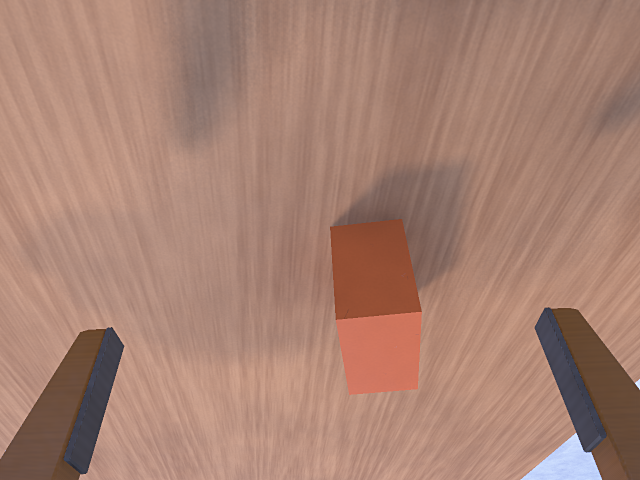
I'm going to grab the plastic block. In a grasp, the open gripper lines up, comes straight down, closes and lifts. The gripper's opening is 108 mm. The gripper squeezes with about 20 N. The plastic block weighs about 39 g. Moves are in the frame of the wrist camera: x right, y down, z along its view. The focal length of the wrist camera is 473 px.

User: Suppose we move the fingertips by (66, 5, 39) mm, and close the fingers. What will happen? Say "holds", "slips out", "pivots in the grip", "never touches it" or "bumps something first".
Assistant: bumps something first

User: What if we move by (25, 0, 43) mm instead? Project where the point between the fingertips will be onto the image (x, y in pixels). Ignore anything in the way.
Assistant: (396, 304)

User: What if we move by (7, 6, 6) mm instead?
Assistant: (353, 344)

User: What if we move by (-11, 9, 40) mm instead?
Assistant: (294, 331)

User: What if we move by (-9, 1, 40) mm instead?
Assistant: (299, 306)

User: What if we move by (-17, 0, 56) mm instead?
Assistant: (280, 299)

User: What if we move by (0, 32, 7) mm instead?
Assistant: (327, 440)

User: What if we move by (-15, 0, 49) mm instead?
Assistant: (284, 301)
